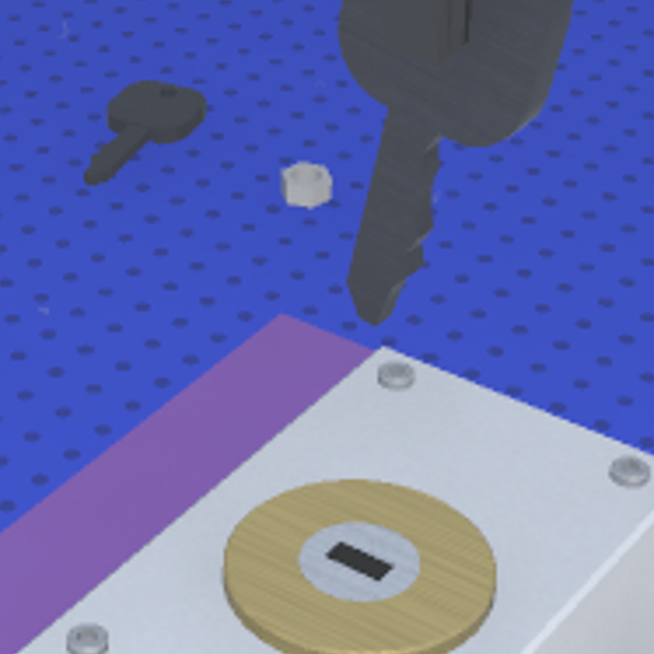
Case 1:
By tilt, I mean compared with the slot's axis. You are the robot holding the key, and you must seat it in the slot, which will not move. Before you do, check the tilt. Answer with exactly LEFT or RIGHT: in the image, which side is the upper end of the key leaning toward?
RIGHT
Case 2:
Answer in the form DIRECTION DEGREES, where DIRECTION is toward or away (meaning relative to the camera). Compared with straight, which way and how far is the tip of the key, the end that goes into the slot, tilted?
away 3
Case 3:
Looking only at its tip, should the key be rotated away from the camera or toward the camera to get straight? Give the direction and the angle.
Toward the camera, 3°
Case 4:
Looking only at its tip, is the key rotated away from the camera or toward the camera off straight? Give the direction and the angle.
Away from the camera, 3°
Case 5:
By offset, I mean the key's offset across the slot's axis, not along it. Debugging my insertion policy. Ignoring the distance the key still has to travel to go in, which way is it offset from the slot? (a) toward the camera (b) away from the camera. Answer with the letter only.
b
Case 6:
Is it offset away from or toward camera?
Away
